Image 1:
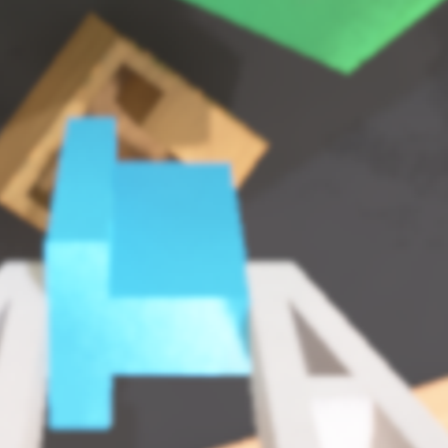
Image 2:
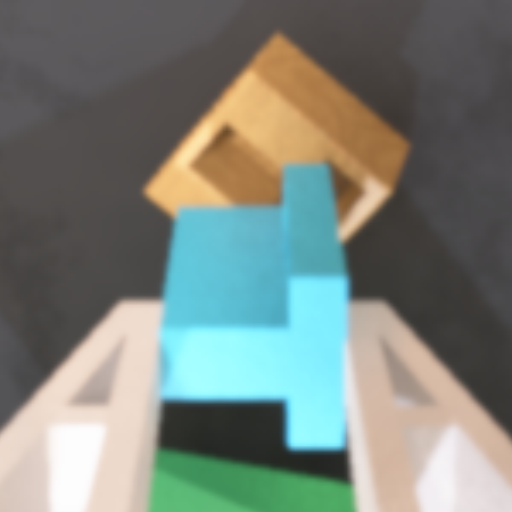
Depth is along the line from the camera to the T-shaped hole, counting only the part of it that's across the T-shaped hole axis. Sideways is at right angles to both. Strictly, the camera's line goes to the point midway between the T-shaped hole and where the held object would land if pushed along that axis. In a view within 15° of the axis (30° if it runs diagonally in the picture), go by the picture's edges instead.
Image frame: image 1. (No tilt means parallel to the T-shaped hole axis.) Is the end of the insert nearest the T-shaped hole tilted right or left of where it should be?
right
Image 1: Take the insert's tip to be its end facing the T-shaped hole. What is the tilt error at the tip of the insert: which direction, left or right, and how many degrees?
Right, 15°
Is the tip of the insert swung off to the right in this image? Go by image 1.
Yes.
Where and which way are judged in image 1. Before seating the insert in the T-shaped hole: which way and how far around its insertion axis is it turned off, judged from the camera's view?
counterclockwise 38°
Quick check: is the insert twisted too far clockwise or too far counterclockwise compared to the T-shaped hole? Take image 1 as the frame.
counterclockwise
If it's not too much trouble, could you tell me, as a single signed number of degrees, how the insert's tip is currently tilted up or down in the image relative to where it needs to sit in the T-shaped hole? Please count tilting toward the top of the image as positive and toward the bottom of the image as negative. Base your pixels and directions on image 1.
+5°
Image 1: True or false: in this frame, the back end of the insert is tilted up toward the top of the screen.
False
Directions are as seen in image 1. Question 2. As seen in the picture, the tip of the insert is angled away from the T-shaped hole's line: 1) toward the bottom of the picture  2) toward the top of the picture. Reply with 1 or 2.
2
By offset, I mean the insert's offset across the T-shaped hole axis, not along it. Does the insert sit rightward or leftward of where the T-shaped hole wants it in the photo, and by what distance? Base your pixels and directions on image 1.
Leftward, 1 mm
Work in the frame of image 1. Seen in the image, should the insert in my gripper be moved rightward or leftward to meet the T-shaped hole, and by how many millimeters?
Rightward, 1 mm
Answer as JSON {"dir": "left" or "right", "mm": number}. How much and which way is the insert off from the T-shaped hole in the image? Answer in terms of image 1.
{"dir": "left", "mm": 1}
